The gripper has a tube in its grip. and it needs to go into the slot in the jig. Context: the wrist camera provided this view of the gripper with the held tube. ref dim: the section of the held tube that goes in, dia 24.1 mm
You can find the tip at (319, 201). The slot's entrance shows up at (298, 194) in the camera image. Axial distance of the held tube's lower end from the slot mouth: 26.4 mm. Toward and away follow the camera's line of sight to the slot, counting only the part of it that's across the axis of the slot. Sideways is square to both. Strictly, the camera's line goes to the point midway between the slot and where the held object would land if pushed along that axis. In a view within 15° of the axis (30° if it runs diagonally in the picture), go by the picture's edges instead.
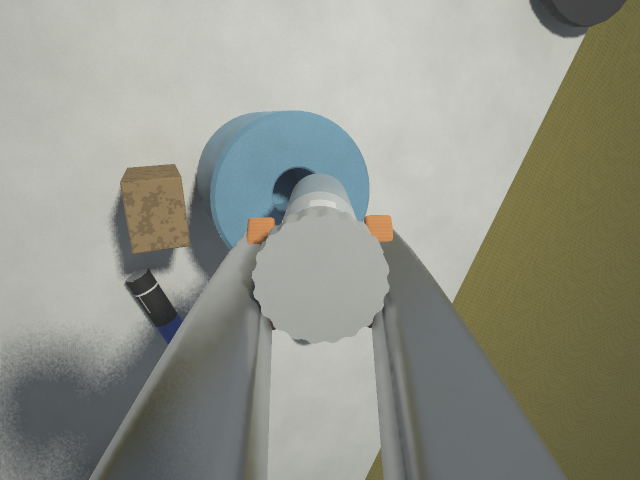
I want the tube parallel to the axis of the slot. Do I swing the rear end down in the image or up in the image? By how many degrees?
10 degrees up
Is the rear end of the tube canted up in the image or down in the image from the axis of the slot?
down
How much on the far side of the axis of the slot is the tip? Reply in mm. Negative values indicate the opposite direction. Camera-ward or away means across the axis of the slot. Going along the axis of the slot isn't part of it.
0.3
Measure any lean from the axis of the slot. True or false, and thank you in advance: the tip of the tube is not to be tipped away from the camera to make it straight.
True
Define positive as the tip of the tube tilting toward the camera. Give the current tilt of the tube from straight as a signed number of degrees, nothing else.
-17
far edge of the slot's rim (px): (319, 205)
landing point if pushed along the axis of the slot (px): (300, 192)
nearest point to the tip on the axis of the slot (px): (317, 204)
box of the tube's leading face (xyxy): [293, 176, 344, 226]
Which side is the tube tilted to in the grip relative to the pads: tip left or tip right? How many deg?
0 degrees
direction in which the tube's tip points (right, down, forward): [-0.01, -0.27, 0.96]
